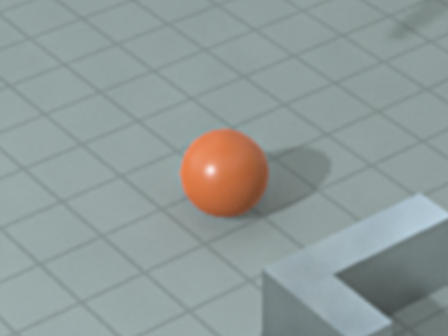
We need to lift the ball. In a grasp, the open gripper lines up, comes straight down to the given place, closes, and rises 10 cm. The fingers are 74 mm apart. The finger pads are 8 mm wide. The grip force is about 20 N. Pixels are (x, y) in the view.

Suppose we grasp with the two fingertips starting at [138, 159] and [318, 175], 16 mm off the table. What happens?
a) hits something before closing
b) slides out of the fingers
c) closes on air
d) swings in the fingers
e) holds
e
